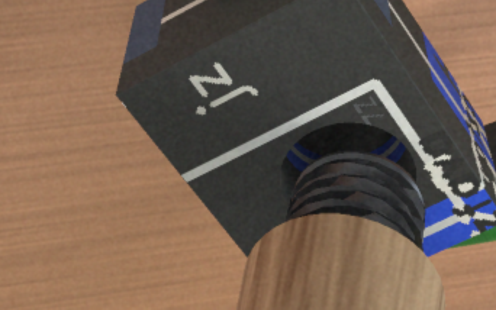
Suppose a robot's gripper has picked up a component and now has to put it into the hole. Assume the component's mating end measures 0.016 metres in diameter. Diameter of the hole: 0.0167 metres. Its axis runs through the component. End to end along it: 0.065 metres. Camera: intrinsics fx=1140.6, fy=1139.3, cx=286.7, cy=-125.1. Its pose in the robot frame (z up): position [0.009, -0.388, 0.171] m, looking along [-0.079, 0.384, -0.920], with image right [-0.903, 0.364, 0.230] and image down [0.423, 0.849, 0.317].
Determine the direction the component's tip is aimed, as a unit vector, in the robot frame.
[-0.40, 0.06, -0.91]
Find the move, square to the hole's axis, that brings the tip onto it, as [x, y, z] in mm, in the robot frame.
[1.4, 1.2, -0.4]
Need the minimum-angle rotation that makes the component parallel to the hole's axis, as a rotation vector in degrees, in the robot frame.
[-3, -9, 1]
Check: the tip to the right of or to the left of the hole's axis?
Right
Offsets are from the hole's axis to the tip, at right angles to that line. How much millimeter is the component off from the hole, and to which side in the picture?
1 mm to the right
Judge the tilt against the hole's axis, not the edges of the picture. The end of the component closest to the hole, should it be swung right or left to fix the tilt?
It should be swung left.
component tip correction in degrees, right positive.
-10
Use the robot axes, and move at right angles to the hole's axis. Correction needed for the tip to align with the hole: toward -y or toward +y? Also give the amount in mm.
1 mm +y
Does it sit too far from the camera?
No.
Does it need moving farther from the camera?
Yes.
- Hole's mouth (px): (348, 178)
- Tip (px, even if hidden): (359, 201)
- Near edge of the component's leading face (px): (355, 151)
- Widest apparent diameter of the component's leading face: 125 px
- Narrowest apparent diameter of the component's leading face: 97 px
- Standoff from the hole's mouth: 6 mm
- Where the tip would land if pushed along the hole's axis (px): (356, 167)
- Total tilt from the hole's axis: 10°
